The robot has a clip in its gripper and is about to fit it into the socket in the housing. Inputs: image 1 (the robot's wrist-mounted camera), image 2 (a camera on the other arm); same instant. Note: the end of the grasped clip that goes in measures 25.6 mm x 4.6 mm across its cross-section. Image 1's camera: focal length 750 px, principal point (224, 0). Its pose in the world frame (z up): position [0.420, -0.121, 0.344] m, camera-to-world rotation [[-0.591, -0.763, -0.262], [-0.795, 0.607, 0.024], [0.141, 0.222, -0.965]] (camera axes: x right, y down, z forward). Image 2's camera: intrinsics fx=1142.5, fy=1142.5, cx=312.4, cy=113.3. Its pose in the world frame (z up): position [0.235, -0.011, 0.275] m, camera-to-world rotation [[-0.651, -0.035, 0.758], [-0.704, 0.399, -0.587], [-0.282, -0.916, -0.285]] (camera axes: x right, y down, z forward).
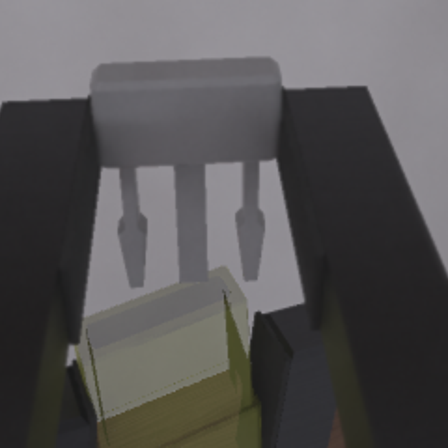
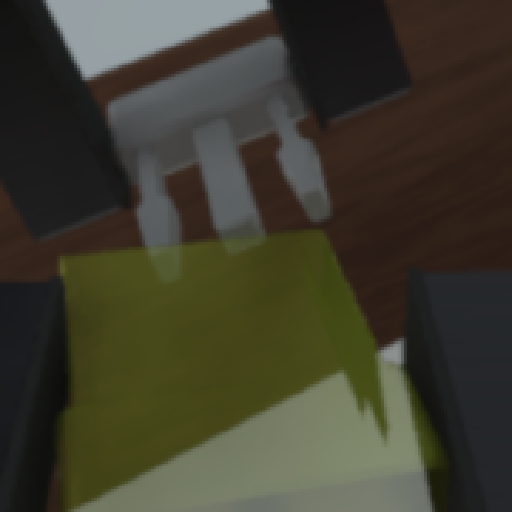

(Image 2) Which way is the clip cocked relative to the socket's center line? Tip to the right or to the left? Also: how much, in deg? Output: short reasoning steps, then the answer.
Tip at (241, 236)
30 mm back along its center line: (211, 125)
If it were straight, that would be at (205, 133)
The difference has a component of 7.5 px to the right
At about 6.74 px/mm, that's 7.5 / 6.74 = 1.1 mm
Its back end leans asin(1.1 / 30) = 2° that way, so its tip points to the left
=> 2 degrees left

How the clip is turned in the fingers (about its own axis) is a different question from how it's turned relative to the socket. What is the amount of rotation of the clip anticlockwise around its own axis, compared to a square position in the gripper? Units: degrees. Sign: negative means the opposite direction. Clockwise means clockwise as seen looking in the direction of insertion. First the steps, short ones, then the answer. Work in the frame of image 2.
Across its tip, its midline runs from (156, 271) to (326, 202)
Square in the fingers, that would run from (156, 271) to (326, 202)
So it's rolled about 0°
=> 0

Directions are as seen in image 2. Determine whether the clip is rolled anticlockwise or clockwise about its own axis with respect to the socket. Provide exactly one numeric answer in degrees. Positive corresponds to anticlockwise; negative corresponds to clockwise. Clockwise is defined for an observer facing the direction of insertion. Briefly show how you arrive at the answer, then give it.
Across its tip, its midline runs from (156, 271) to (326, 202)
Matched to the socket, that would run from (149, 245) to (330, 228)
So it's rolled about 21° clockwise
=> -21

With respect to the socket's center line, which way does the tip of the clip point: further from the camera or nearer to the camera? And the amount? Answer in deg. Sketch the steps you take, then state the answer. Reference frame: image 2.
Tip at (241, 236)
30 mm back along its center line: (211, 125)
If it were straight, that would be at (205, 133)
The difference has a component of 5.6 px nearer to the camera
At about 5.96 px/mm, that's 5.6 / 5.96 = 0.9 mm
Its back end leans asin(0.9 / 30) = 2° that way, so its tip points further from the camera
=> 2 degrees further
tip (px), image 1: (193, 274)
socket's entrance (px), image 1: (159, 310)
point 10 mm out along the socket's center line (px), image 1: (154, 269)
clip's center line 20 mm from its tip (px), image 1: (190, 188)
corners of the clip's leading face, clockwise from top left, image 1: (130, 268), (255, 261), (257, 280), (129, 288)
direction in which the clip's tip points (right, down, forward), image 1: [0.01, 0.90, 0.45]
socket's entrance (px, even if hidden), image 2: (195, 277)
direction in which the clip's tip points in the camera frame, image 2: [0.20, 0.46, -0.87]
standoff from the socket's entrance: 6.6 mm
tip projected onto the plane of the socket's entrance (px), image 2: (251, 264)
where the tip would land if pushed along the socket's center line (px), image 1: (196, 301)

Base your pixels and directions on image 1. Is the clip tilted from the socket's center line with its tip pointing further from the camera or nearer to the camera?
further

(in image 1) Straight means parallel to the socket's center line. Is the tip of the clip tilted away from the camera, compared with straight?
Yes
